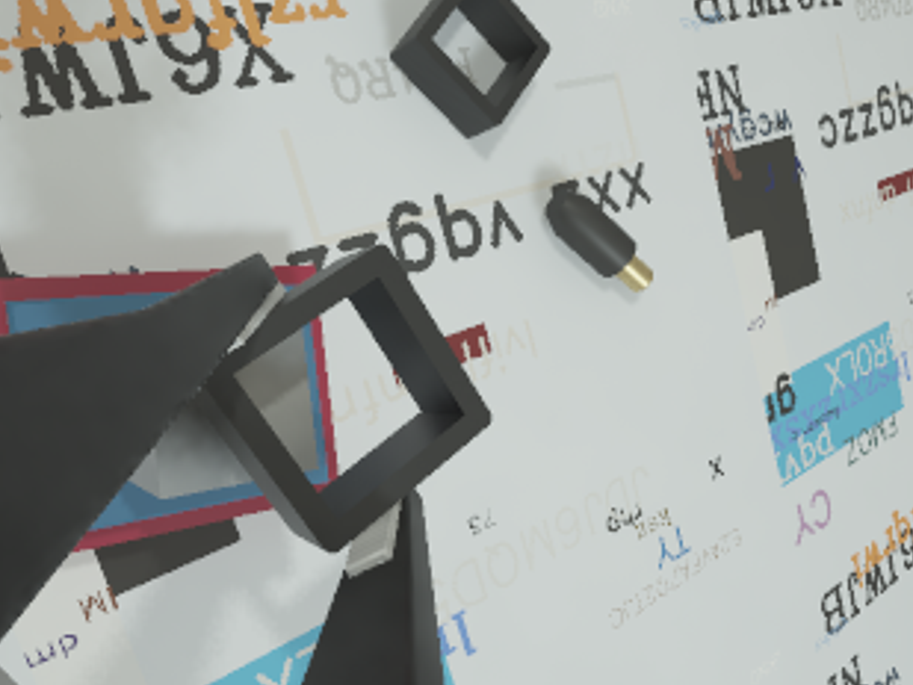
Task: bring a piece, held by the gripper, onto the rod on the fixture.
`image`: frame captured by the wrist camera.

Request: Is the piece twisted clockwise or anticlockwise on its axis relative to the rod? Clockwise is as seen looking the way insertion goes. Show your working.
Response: Across its leading end, its midline runs from [262, 307] to [376, 474]
Matched to the rod, that would run from [309, 291] to [333, 494]
So it's rolled about 28° anticlockwise
So: anticlockwise
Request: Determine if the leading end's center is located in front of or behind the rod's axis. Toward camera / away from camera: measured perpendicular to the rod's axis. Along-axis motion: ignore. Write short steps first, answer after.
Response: Leading end at [321, 394], rod at [234, 405]
Gap along the axis ≈ 3.5 mm
Pushed straight on, it lands at [313, 393]
Its miss has a component of 77.4 px away from the viewer
Scale that way ≈ 6.2 px/mm
Offset = 77.4 / 6.2 = 12.5 mm
So: behind
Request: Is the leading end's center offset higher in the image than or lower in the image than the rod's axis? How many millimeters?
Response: 2.9 mm higher
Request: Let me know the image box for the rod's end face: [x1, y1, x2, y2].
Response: [139, 320, 318, 499]
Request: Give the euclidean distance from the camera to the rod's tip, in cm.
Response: 13.3 cm
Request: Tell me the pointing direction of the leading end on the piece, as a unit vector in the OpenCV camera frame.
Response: [-0.52, 0.00, 0.85]
